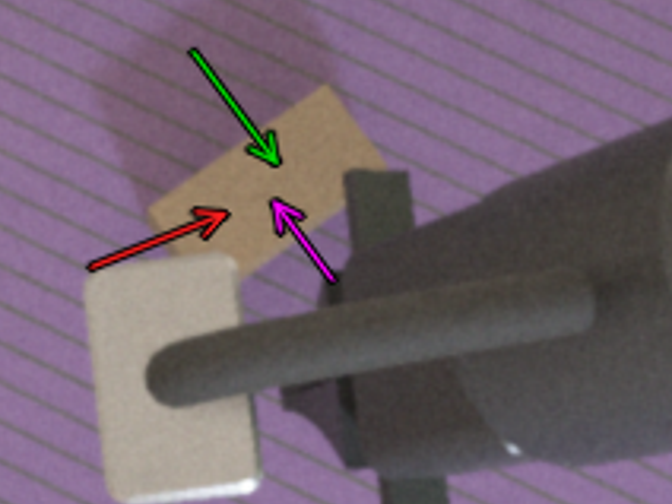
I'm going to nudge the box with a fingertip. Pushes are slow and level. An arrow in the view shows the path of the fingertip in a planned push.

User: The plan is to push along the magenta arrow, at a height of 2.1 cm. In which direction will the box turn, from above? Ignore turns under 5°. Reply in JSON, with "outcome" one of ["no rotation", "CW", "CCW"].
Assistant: {"outcome": "no rotation"}
